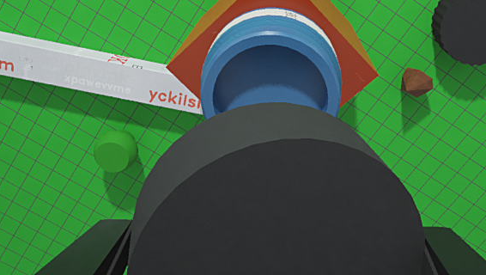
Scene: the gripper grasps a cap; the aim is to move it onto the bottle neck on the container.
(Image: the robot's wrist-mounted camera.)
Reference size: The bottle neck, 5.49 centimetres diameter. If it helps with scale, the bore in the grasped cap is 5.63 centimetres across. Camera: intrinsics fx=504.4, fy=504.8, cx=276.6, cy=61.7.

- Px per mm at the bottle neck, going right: 2.6
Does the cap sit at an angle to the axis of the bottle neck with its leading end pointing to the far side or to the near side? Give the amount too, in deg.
Far side, 3 degrees
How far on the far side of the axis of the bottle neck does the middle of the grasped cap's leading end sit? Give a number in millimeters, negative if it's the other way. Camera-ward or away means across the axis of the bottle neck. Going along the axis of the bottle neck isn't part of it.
-2.0
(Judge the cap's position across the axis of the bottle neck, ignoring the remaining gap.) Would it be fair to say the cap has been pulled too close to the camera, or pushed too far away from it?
pulled
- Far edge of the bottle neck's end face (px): (266, 160)
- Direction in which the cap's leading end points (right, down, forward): [-0.21, -0.26, 0.94]
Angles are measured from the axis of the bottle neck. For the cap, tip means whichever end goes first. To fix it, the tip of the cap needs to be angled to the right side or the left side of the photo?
It needs to be angled to the right side.
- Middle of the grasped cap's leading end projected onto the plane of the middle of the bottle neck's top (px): (272, 95)
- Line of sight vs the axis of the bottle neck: 22 degrees
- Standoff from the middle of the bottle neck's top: 81.5 mm
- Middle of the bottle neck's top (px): (270, 100)
